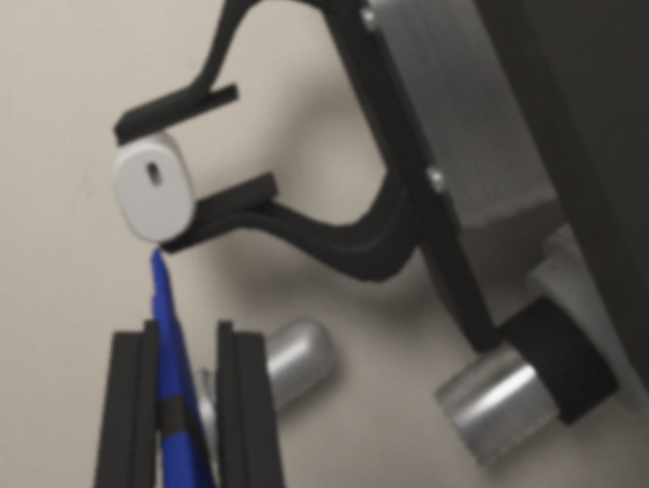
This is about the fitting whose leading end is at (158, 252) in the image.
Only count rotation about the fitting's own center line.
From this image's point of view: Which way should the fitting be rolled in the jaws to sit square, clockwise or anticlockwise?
Clockwise
